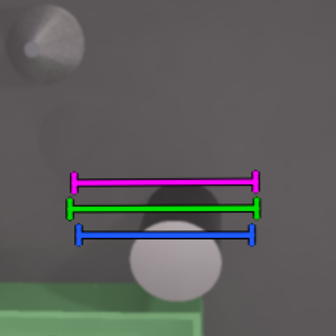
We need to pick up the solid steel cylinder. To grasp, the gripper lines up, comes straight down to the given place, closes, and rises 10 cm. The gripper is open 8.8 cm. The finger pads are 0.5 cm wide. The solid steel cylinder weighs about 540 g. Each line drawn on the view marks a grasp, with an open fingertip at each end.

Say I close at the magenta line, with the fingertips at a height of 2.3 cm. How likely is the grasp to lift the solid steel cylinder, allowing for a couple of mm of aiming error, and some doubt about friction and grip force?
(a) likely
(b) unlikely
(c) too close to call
b
